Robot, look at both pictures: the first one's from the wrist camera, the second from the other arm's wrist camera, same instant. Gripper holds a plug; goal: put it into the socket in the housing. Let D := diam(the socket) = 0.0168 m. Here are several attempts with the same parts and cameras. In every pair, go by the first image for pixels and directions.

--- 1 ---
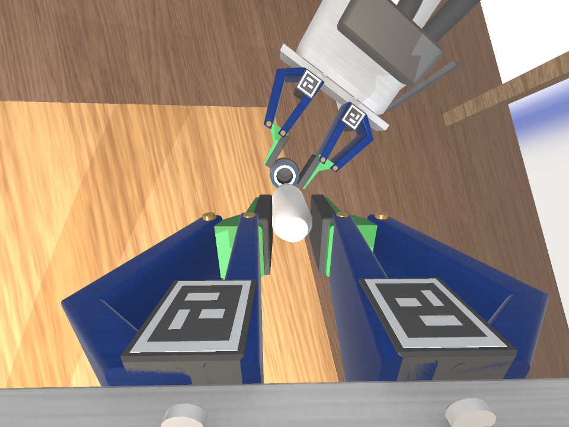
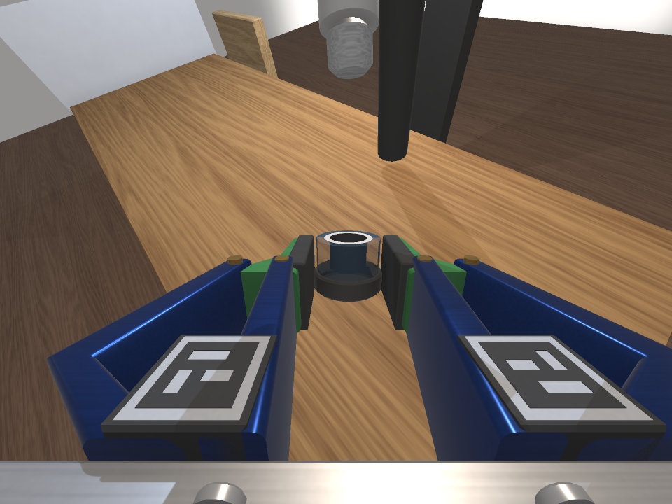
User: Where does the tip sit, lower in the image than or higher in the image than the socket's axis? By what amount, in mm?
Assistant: lower, 0.1 mm
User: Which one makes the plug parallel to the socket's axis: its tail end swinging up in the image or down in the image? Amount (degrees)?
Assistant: up, 3°
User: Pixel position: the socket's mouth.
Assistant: [284, 176]
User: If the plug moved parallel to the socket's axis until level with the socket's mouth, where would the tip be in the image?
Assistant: [284, 176]
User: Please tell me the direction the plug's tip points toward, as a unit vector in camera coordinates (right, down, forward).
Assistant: [-0.06, -0.41, 0.91]

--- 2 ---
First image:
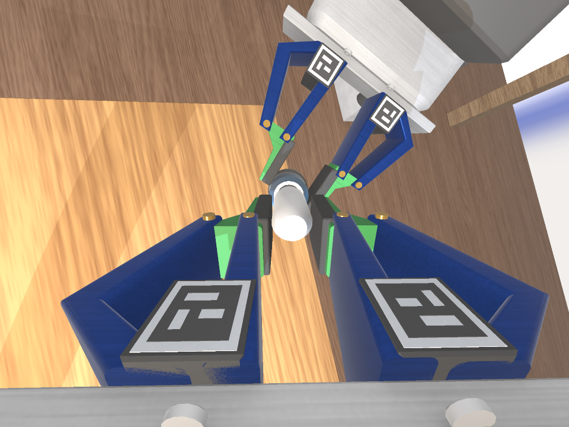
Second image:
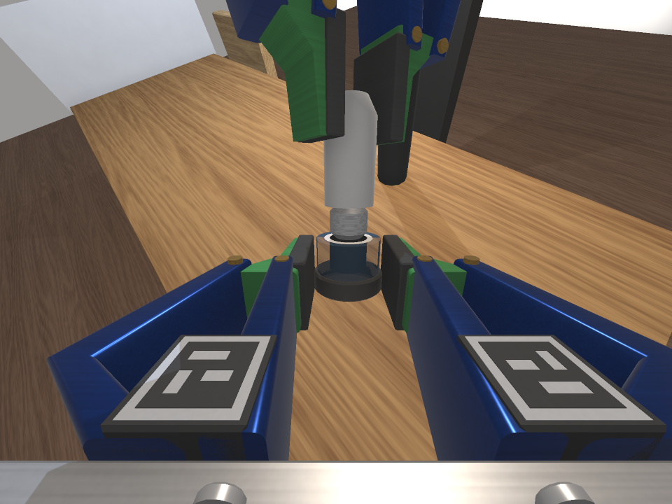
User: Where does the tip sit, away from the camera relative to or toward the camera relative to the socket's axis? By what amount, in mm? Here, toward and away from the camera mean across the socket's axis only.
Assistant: 0.0 mm
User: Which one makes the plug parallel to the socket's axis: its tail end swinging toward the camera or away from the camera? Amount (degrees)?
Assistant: 0°
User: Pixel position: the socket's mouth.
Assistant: [288, 195]
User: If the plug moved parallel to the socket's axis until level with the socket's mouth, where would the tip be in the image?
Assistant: [288, 195]
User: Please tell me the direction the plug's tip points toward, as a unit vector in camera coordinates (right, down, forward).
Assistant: [-0.02, -0.36, 0.93]
